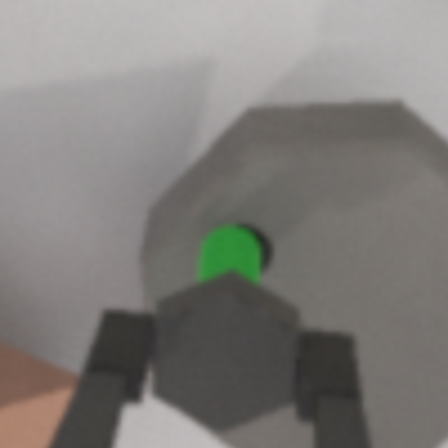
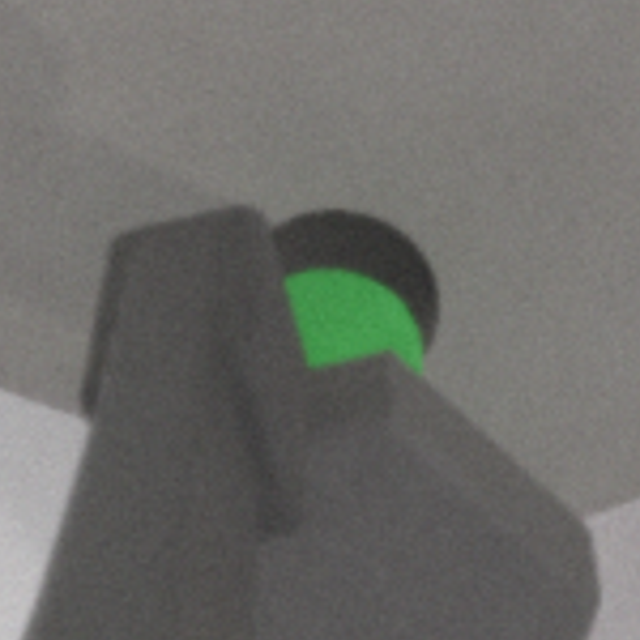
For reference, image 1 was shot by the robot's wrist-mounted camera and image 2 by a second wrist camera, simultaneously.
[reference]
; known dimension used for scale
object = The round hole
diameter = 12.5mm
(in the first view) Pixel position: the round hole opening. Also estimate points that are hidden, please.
(241, 252)
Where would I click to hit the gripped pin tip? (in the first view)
(230, 252)
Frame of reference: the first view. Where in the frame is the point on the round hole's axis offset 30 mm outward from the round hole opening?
(239, 349)
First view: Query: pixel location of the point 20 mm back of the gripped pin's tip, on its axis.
(227, 313)
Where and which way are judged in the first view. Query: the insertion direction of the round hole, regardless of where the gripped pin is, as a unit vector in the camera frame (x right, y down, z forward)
[-0.02, -0.28, 0.96]
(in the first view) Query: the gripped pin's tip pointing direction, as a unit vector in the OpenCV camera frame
[-0.02, -0.28, 0.96]
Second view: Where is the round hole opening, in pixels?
(335, 307)
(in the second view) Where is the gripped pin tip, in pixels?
(327, 357)
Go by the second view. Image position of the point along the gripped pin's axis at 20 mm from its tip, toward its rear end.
(321, 521)
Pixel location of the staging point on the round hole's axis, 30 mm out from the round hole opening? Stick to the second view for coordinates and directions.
(326, 560)
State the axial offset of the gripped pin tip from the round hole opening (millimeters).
1.7 mm
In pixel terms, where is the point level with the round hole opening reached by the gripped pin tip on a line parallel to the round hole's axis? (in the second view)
(328, 345)
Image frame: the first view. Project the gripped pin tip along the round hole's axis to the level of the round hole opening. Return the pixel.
(230, 247)
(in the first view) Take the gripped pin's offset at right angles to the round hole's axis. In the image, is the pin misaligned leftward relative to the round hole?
Yes
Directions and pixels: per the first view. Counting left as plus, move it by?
-2.2 mm
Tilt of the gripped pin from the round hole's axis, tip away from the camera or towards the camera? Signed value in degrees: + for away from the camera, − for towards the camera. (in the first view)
0
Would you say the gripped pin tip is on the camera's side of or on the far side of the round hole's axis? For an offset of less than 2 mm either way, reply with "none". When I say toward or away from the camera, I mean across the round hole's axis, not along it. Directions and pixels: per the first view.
none
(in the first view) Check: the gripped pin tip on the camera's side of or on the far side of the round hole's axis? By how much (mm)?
Camera's side, 1.2 mm
